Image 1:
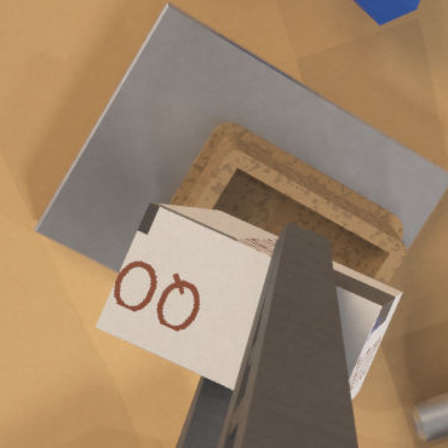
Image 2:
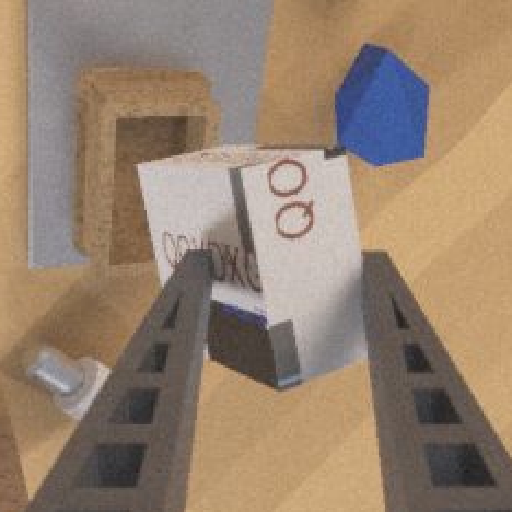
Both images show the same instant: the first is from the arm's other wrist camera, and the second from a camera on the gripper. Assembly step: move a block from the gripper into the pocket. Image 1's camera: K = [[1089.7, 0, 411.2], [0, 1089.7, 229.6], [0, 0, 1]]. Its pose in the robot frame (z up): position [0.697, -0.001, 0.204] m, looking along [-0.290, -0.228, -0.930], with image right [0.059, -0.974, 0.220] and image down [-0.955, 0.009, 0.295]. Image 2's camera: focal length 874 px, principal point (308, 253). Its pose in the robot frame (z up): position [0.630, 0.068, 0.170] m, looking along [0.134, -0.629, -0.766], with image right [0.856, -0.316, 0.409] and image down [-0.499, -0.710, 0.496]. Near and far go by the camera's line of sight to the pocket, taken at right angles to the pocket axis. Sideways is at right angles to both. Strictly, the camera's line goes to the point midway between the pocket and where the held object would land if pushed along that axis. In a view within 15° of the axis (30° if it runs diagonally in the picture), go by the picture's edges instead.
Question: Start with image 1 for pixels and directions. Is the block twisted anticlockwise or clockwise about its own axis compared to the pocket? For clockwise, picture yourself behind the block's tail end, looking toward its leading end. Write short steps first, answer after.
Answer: Across its leading end, its midline runs from (267, 349) to (310, 251)
Matched to the pocket, that would run from (260, 346) to (317, 254)
So it's rolled about 8° anticlockwise
=> anticlockwise
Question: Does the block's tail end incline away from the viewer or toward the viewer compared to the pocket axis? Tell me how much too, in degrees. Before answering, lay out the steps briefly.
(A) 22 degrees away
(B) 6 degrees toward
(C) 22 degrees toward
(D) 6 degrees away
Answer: Leading end at (289, 300)
30 mm back along its center line: (249, 313)
If it were straight, that would be at (315, 381)
The difference has a component of 78.0 px toward the viewer
At about 6.98 px/mm, that's 78.0 / 6.98 = 11.2 mm
Its tail end leans asin(11.2 / 30) = 22° that way, so its leading end points away from the viewer
=> C
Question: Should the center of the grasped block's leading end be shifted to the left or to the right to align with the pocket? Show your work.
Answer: Leading end at (289, 300), pocket at (289, 252)
Gap along the axis ≈ 27.8 mm
Pushed straight in, it lands at (271, 245)
Its miss has a component of 15.2 px to the left
Scale that way ≈ 5.54 px/mm
Offset = 15.2 / 5.54 = 2.7 mm
=> right
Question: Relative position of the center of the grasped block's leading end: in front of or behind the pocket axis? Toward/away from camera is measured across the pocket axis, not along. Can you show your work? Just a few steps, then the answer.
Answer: Image 1: leading end at (289, 300), pocket at (289, 252)
Image 2: leading end at (199, 243), pocket at (157, 192)
Let g be the gap along the axis, d the offset away from image 1's camera, and s the offset to the right in image 1
s ≈ -2.7 mm
In image 1 it looks 7.0 mm out along the axis: 0.34 g + 0.94 d + 0.02 s = 7.0
In image 2 it looks 11.5 mm out along the axis: 0.52 g + 0.25 d + 0.82 s = 11.5
Solving: g = 27.6 mm, d = -2.5 mm
=> in front
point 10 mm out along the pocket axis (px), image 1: (296, 271)
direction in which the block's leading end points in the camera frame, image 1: [0.06, 0.01, 1.00]
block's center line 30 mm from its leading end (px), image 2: (287, 262)
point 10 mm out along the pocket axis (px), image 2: (171, 214)
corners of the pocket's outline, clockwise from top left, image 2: (116, 116), (207, 115), (192, 258), (109, 265)
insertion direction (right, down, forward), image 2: [-0.41, -0.50, 0.77]
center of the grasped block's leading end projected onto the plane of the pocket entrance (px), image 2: (155, 176)
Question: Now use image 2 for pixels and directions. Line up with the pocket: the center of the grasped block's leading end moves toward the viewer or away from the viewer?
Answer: away
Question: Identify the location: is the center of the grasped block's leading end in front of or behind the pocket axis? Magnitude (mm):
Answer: in front, 3.3 mm
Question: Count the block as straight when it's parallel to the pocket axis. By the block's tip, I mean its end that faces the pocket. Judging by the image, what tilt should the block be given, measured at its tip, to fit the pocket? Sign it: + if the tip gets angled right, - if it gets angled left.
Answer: 18°
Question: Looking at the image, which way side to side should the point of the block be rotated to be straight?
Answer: Right
